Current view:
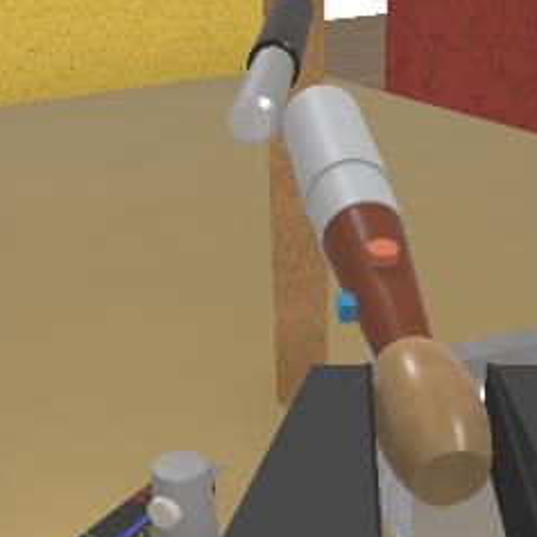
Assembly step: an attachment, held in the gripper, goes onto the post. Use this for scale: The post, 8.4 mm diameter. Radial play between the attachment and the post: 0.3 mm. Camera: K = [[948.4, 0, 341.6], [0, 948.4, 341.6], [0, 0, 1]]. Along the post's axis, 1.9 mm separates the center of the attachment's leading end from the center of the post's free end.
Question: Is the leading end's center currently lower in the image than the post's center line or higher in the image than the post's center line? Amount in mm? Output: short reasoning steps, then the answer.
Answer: Leading end at (320, 121), post at (253, 122)
Gap along the axis ≈ 1.9 mm
Pushed straight on, it lands at (321, 118)
Its miss has a component of 4.2 px up in the image
Scale that way ≈ 6.22 px/mm
Offset = 4.2 / 6.22 = 0.7 mm
Answer: 0.7 mm higher
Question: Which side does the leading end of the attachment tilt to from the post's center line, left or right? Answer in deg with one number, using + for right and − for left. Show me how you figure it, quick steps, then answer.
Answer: Leading end at (320, 121)
50 mm back along its center line: (389, 311)
If it were straight, that would be at (310, 230)
The difference has a component of 80.3 px right
At about 8.69 px/mm, that's 80.3 / 8.69 = 9.2 mm
Its back end leans asin(9.2 / 50) = 11° that way, so its leading end points left
Answer: -11
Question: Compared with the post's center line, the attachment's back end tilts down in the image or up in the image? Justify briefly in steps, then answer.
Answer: Leading end at (320, 121)
50 mm back along its center line: (389, 311)
If it were straight, that would be at (310, 230)
The difference has a component of 87.6 px down in the image
At about 8.05 px/mm, that's 87.6 / 8.05 = 10.9 mm
Its back end leans asin(10.9 / 50) = 13° that way, so its leading end points up in the image
Answer: down
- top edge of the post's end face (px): (252, 104)
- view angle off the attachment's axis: 28°
